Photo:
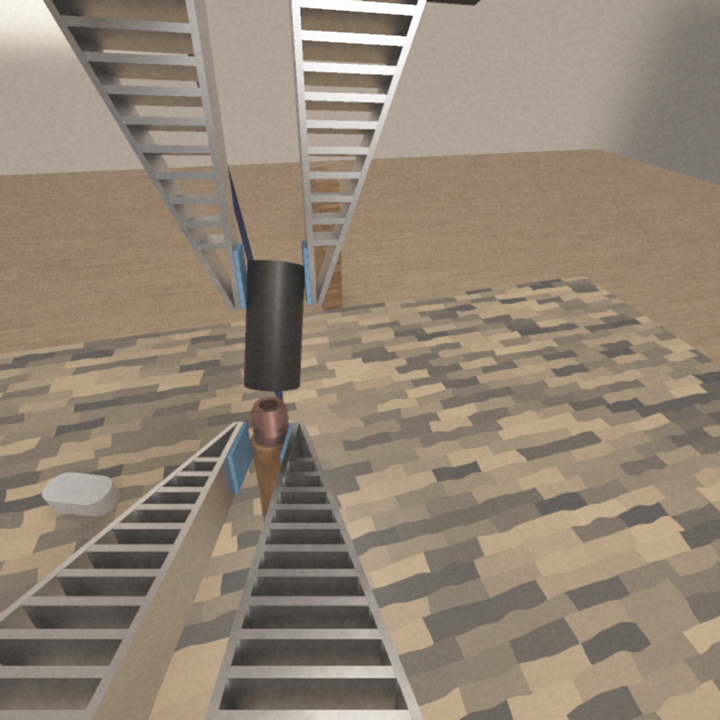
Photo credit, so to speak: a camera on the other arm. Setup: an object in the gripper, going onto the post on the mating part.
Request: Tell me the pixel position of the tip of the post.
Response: (268, 404)
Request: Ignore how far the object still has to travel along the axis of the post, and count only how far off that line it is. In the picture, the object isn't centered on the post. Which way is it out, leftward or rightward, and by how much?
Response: Rightward, 1.9 mm
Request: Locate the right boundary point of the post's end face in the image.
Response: (283, 401)
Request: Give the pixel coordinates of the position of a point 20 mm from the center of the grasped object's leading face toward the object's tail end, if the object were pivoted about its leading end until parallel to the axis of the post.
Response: (264, 326)
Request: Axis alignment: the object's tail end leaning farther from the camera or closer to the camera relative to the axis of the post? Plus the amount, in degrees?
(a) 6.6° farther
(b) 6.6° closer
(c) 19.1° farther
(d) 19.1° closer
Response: c
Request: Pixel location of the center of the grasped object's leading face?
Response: (272, 386)
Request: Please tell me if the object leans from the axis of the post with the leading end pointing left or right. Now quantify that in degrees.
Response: 8.9° left
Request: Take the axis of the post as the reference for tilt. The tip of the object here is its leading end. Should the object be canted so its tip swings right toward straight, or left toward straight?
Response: Right
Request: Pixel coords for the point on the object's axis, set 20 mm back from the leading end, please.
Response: (274, 322)
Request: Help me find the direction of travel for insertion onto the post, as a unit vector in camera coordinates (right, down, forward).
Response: [0.00, 0.90, 0.44]
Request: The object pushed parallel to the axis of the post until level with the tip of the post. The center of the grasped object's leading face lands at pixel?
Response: (274, 402)
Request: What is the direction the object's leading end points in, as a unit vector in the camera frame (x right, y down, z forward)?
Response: [-0.06, 0.99, 0.09]
